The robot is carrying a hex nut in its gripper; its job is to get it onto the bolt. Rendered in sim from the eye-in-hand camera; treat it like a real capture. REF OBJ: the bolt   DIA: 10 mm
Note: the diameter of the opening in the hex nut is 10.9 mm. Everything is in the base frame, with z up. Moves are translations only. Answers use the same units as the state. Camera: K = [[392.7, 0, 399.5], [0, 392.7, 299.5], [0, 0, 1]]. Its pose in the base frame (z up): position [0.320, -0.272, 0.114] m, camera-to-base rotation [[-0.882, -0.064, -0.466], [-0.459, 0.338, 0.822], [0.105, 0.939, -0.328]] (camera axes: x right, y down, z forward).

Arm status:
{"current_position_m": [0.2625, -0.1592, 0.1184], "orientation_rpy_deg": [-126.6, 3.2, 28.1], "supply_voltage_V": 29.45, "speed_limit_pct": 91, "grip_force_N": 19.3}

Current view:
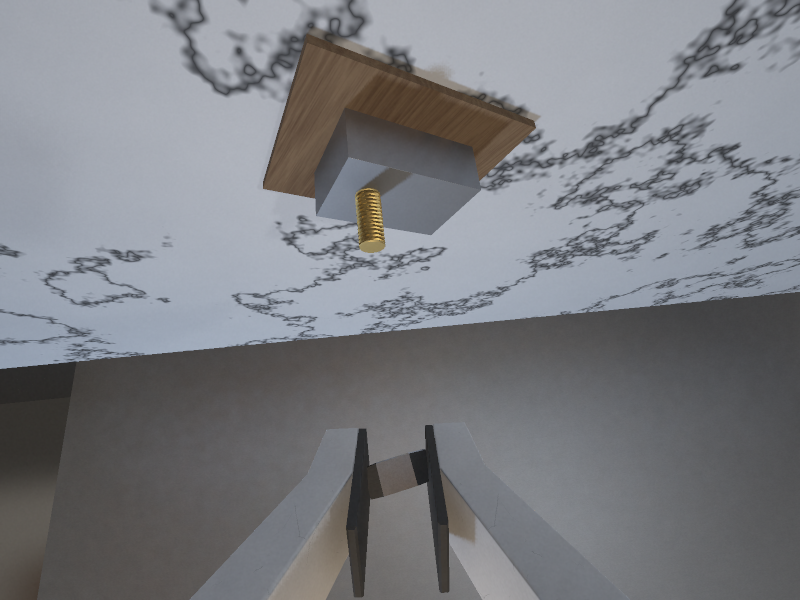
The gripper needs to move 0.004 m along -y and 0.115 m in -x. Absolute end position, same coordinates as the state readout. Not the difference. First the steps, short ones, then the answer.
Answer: Now at [0.2625, -0.1592, 0.1184]
Move by [-0.1150, -0.0040, 0.0000]
x: 0.2625 - 0.1150 = 0.1475
y: -0.1592 - 0.0040 = -0.1632
z: 0.1184 + 0.0000 = 0.1184
Final answer: [0.1475, -0.1632, 0.1184]
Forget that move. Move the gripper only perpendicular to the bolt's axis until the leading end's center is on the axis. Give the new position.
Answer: [0.2599, -0.1522, 0.1184]
